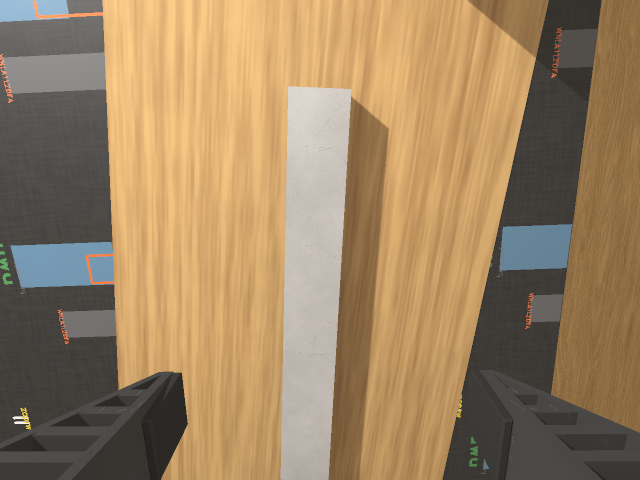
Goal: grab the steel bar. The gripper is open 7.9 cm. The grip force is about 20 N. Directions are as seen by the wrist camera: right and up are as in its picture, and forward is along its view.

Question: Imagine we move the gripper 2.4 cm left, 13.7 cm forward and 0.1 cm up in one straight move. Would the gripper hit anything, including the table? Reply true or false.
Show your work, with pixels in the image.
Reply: Path of the gripper's tip: (325, 397) to (285, 305)
Height above the table: 15.9 cm to 2.6 cm
Nothing is in the way.
Answer: false

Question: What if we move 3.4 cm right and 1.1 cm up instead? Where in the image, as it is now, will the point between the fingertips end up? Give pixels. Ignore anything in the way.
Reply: (446, 356)

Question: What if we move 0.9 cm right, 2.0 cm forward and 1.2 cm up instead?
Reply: (351, 335)

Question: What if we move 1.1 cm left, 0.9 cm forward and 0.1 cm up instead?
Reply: (289, 380)

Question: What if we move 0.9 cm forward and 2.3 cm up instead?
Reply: (325, 308)

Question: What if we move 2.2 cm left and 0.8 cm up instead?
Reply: (245, 369)

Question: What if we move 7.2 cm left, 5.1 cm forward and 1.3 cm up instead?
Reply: (150, 314)
